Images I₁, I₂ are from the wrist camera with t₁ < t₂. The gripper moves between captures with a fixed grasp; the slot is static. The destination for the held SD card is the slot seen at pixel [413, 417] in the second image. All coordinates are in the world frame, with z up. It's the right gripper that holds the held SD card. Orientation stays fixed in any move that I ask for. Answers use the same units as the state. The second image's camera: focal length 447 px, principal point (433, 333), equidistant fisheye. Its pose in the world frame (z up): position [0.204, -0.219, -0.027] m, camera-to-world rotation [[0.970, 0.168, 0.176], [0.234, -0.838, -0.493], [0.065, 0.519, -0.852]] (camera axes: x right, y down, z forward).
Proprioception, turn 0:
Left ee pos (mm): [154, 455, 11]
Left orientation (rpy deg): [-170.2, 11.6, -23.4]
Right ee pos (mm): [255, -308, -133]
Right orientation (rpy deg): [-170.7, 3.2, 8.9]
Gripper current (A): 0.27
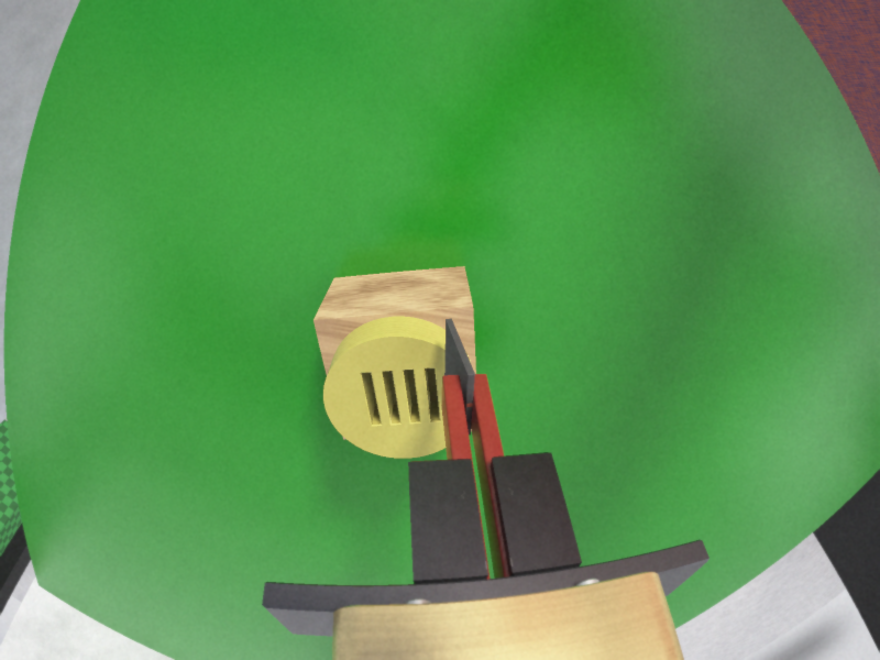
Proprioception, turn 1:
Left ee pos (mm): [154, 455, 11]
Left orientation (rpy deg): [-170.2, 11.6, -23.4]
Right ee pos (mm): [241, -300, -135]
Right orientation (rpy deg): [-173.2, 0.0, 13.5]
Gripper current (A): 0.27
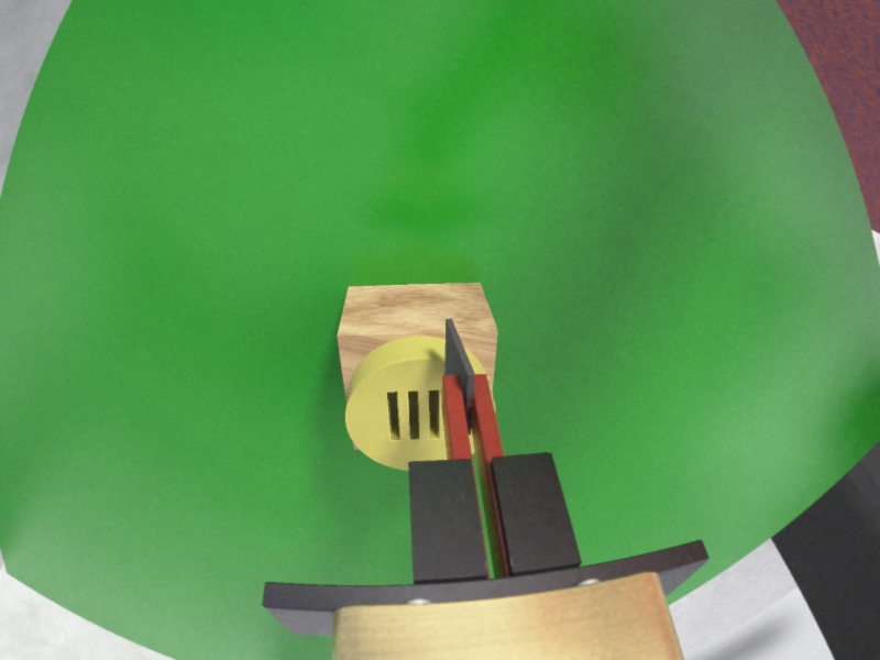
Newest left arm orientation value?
[-170.2, 11.6, -23.4]

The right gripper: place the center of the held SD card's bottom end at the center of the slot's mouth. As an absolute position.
[236, -335, -136]
